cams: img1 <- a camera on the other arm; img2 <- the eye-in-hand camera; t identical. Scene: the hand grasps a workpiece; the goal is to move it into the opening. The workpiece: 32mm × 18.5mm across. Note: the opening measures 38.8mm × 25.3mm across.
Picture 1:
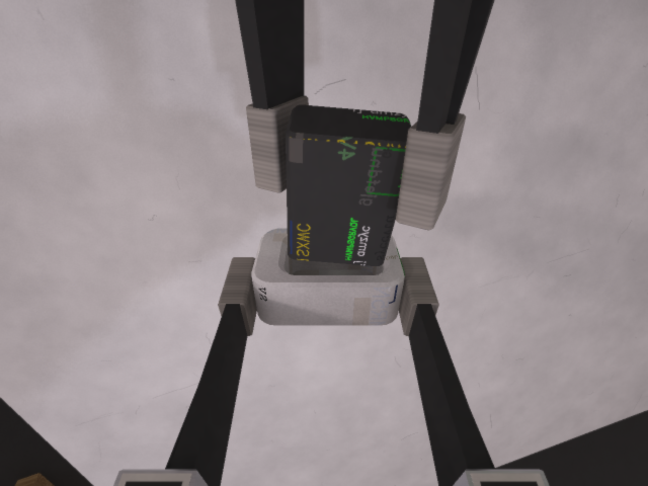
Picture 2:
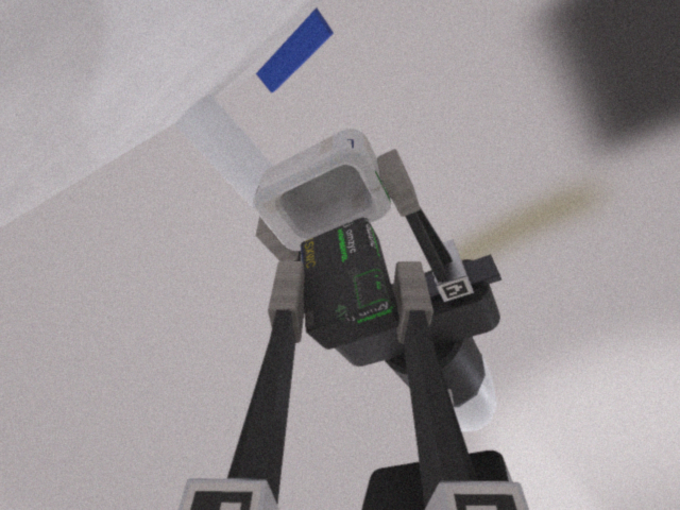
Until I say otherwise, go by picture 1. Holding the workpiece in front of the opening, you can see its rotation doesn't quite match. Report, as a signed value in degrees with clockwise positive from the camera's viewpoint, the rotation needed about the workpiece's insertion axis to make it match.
-3 degrees
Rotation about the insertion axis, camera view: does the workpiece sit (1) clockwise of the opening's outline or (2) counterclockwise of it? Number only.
1
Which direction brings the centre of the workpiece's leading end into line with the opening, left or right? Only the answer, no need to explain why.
Left
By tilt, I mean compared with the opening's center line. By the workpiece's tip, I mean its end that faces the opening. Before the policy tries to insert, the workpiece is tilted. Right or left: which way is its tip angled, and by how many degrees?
Left, 4 degrees
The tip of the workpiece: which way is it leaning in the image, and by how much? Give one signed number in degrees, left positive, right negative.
4°
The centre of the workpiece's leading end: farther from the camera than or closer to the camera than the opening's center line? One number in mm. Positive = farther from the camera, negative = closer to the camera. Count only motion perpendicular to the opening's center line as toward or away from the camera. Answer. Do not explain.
-13.1
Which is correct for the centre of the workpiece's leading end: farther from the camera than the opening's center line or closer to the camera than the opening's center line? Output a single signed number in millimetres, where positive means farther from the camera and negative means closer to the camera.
-13.1
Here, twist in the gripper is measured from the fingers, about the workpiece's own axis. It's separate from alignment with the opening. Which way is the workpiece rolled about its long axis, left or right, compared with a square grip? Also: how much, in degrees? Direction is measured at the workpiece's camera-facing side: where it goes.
Right, 24°
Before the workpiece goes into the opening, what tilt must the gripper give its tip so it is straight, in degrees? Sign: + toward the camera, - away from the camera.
+9°
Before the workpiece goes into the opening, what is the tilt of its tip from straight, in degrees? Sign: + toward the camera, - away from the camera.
-9°
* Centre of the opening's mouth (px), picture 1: x=333, y=251
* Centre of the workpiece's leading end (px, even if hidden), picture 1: x=336, y=245
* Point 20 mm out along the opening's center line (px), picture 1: x=334, y=207
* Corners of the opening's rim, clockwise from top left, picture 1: x=288, y=234, x=378, y=234, x=387, y=272, x=282, y=272
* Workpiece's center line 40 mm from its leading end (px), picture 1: x=349, y=137
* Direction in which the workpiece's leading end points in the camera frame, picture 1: [-0.06, 0.71, 0.70]
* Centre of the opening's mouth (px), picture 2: x=325, y=203
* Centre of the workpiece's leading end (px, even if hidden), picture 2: x=339, y=241
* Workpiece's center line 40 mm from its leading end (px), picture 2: x=352, y=318
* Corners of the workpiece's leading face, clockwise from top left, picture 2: x=300, y=242, x=364, y=216, x=377, y=240, x=318, y=263
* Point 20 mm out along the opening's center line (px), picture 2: x=323, y=231
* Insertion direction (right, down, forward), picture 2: [0.01, -0.66, 0.75]
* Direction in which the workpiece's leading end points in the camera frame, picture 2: [-0.12, -0.73, 0.67]
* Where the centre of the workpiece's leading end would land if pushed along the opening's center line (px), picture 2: x=340, y=224
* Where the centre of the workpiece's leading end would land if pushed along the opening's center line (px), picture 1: x=335, y=272
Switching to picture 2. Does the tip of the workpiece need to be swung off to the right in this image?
Yes.
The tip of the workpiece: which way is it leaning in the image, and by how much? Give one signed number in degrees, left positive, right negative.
8°
